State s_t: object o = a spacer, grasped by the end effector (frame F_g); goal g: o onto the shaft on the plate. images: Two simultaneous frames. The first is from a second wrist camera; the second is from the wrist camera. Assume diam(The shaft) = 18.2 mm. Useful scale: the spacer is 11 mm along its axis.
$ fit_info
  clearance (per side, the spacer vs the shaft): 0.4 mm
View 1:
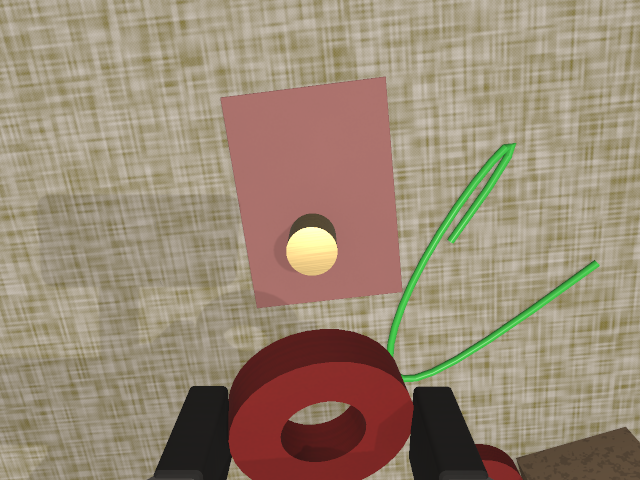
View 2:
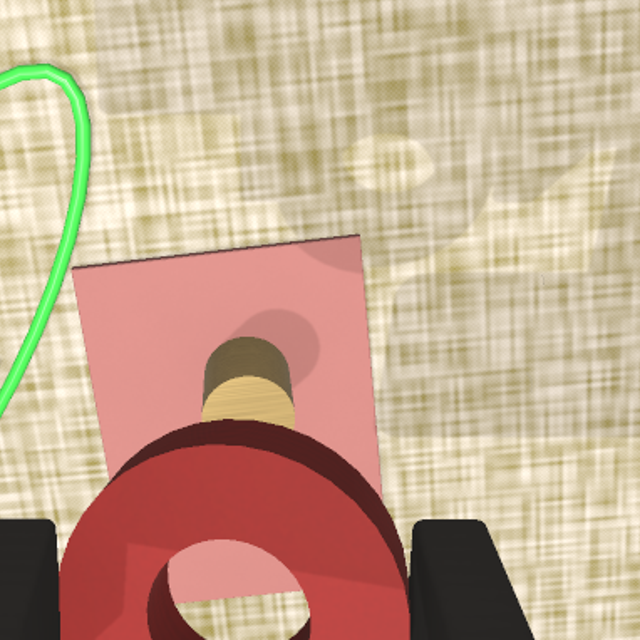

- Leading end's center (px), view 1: x=316, y=396
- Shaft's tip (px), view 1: x=311, y=251
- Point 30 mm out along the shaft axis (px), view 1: x=310, y=284
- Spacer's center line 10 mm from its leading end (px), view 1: x=323, y=430
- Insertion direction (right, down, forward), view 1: [0.00, -0.30, 0.95]
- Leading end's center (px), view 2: x=241, y=578
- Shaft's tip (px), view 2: x=248, y=418
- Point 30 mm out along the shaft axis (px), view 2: x=251, y=505
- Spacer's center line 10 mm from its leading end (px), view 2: x=228, y=617
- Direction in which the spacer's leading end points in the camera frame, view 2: [0.16, -0.10, 0.98]
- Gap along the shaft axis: 66.6 mm
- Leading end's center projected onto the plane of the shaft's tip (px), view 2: x=238, y=355
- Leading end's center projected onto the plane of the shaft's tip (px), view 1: x=317, y=286

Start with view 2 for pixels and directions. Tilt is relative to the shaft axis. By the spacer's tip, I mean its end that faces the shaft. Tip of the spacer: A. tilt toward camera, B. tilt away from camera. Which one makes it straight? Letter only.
A

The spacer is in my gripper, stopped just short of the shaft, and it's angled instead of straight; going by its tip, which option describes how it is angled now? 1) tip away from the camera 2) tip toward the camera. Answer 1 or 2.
1

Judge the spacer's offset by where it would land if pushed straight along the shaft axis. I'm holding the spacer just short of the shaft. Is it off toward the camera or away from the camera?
It's off toward the camera.

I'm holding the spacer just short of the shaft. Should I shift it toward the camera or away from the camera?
I should shift it away from the camera.

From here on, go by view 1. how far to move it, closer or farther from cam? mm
closer, 13.3 mm

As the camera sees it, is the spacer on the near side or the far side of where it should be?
the far side
